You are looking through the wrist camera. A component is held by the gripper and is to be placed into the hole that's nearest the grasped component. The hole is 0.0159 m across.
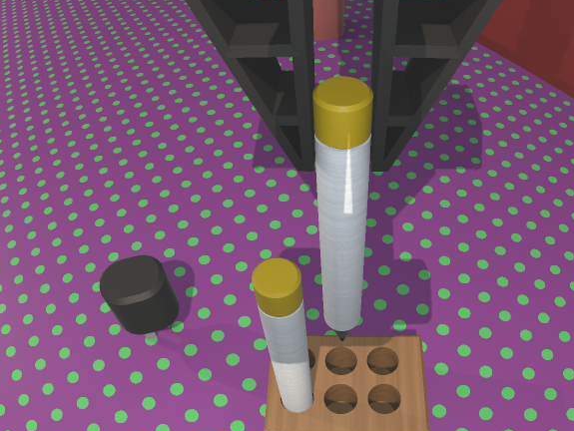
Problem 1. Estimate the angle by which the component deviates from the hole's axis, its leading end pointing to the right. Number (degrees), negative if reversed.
+1

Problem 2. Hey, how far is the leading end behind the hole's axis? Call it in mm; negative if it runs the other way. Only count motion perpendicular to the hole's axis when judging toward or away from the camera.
-1.6

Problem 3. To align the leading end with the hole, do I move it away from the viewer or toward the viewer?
Away

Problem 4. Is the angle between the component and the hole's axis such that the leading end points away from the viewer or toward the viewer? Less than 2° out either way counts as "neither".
neither

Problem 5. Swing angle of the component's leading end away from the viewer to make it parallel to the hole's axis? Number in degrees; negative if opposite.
-1
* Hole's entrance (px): (341, 360)
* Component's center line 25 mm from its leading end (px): (342, 313)
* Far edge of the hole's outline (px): (341, 346)
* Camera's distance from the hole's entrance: 24.5 cm
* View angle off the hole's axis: 24°
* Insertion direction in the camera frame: [-0.02, 0.76, 0.64]
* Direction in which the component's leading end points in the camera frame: [0.00, 0.76, 0.65]
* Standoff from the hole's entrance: 27.1 mm
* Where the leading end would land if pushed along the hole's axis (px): (341, 363)
